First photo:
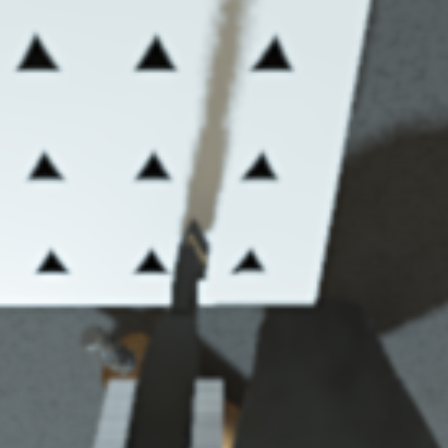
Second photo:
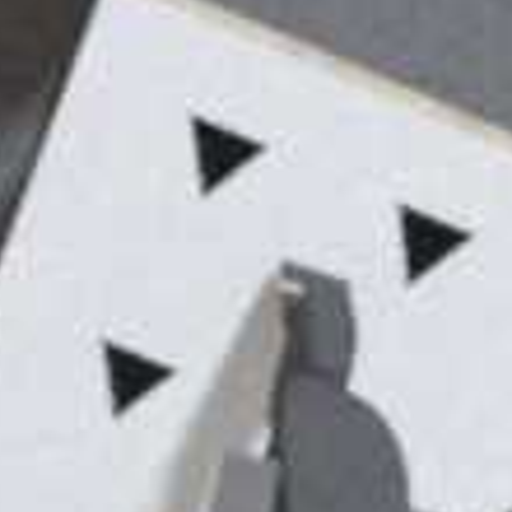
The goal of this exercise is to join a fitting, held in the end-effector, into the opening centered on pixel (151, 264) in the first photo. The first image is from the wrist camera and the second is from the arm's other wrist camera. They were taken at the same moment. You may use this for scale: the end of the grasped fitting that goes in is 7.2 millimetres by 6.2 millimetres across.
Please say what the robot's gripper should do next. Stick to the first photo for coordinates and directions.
Swing the fitting's rear end 6.8 degrees to the right and 10.1 degrees further from the camera, pivoting on its tip. Turn it 3.9 degrees clockwise, as seen from its rear end. Shift the fitting 9.6 mm to the left and 7.4 mm further from the camera. Then guide it straight in.
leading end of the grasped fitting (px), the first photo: (194, 234)
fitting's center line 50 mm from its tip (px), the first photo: (174, 367)
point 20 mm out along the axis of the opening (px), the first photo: (154, 325)
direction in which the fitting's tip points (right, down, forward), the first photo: [0.10, -0.62, 0.78]
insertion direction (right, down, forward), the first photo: [-0.03, -0.75, 0.66]
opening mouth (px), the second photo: (427, 241)
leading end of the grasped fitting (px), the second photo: (307, 287)
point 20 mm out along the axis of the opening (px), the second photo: (428, 254)
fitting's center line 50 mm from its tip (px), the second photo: (318, 470)
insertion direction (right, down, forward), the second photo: [0.05, -0.23, 0.97]
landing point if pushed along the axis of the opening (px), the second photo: (307, 286)
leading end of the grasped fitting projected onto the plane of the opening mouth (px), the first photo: (194, 232)

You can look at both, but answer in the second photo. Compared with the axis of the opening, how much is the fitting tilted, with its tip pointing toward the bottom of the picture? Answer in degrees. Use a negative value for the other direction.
-11.6

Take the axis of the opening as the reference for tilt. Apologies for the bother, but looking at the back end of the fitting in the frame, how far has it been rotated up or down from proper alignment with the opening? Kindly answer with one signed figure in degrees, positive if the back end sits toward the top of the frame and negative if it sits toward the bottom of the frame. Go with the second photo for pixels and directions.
-11.6°
